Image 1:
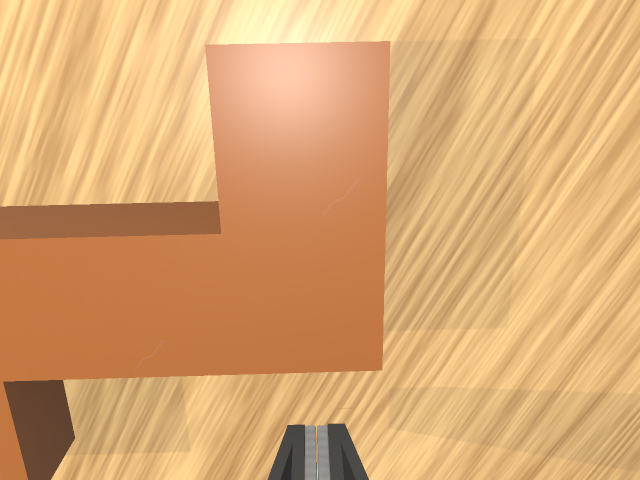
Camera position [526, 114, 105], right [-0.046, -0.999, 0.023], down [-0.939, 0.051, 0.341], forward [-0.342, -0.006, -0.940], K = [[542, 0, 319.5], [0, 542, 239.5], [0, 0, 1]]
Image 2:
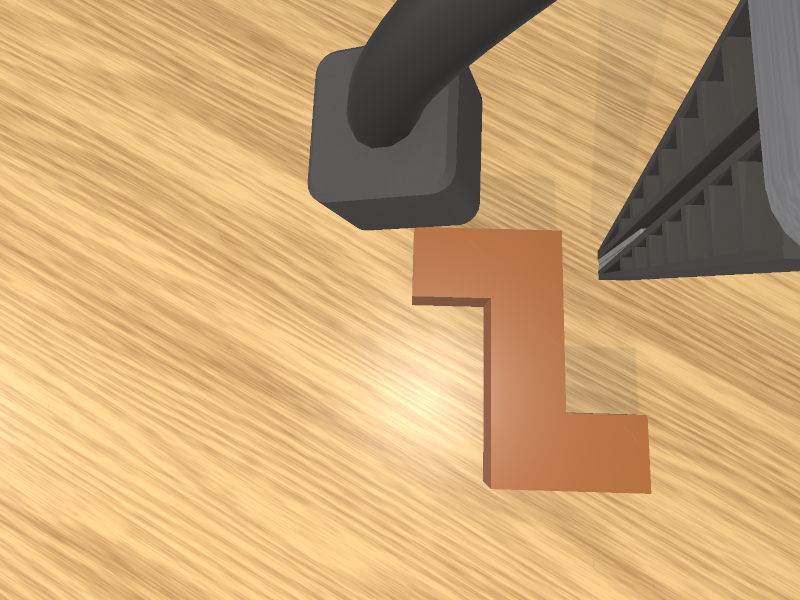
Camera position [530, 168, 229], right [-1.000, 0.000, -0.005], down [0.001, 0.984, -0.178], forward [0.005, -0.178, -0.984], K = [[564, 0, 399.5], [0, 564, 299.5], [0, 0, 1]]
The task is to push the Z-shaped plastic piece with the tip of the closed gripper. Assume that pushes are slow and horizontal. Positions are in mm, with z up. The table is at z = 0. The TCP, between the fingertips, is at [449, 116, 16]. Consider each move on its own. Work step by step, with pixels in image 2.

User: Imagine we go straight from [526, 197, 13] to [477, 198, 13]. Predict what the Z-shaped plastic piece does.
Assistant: Center of mass: [522, 356]
Path: [412, 481] to [546, 485]
Looking along the push, its line passes 47 mm right of the center of mass.
Pushing on the right turns it counterclockwise.
Answer: It slides, and turns counterclockwise by about 20° (seen from above).

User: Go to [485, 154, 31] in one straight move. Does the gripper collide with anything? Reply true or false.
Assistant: Path of the gripper's tip: [611, 265] to [532, 360]
Height above the table: 16 mm to 31 mm
Nothing is in the way.
Answer: false

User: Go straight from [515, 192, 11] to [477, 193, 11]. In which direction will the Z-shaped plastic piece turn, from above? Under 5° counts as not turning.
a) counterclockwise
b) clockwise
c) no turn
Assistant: Center of mass: [522, 356]
Path: [442, 466] to [545, 469]
Looking along the push, its line passes 42 mm right of the center of mass.
Pushing on the right turns it counterclockwise.
Answer: a

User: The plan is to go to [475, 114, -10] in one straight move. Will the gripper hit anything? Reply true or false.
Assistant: Path of the gripper's tip: [611, 265] to [529, 276]
Height above the table: 16 mm to -10 mm
After 19 mm, a finger hits the Z-shaped plastic piece at [561, 248].
Answer: true

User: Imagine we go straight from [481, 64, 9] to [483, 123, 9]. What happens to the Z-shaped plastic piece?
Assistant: Center of mass: [522, 356]
Path: [519, 148] to [521, 286]
The line of the push goes through the center of mass.
That leaves almost no lever to turn it.
Answer: It slides along with almost no turn.

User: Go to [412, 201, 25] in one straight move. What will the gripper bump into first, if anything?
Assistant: Path of the gripper's tip: [611, 265] to [747, 500]
Height above the table: 16 mm to 25 mm
Nothing is in the way.
Answer: Nothing
